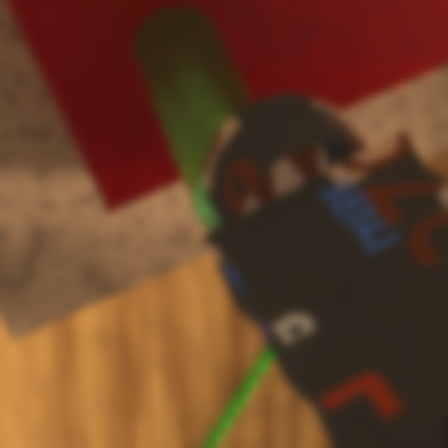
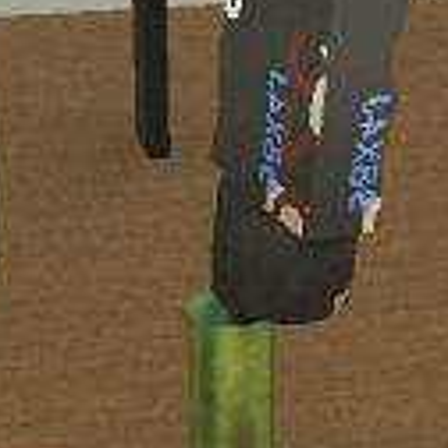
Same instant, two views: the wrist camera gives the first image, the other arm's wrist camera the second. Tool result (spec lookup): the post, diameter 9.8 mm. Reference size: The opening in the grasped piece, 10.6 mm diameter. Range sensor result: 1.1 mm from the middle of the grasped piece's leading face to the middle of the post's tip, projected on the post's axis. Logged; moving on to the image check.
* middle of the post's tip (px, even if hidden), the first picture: [247, 205]
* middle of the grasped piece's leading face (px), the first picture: [278, 164]
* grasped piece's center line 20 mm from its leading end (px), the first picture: [352, 257]
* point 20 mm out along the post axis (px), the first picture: [297, 319]
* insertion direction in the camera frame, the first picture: [-0.35, -0.44, 0.83]
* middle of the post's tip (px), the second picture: [230, 291]
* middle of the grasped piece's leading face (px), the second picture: [279, 289]
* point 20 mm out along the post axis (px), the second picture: [229, 121]
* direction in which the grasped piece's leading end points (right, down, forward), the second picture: [-0.07, 0.95, 0.31]
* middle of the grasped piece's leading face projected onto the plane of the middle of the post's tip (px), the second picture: [279, 298]
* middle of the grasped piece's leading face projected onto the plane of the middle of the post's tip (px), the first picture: [275, 159]
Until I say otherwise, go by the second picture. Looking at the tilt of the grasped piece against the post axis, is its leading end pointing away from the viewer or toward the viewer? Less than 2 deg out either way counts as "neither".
away
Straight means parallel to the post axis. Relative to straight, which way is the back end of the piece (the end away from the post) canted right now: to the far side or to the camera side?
Camera side
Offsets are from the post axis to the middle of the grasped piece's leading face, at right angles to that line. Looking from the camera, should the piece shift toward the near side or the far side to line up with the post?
Far side
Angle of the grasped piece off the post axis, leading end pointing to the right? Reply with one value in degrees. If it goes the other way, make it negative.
-5
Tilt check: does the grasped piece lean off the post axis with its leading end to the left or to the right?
left
